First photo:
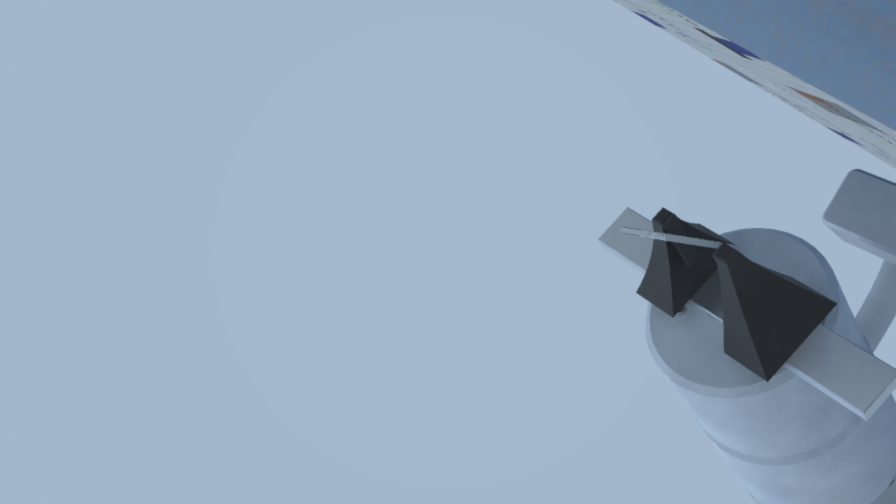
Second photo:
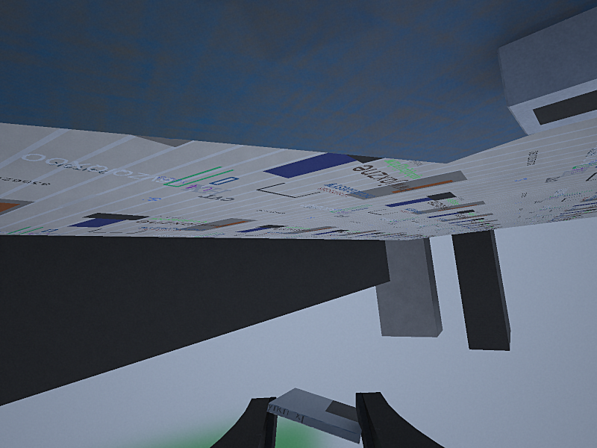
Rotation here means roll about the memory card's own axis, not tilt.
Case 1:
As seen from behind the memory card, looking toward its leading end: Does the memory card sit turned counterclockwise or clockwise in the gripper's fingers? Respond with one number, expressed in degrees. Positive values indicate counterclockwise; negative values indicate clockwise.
-17.9
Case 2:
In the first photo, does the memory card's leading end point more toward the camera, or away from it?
toward
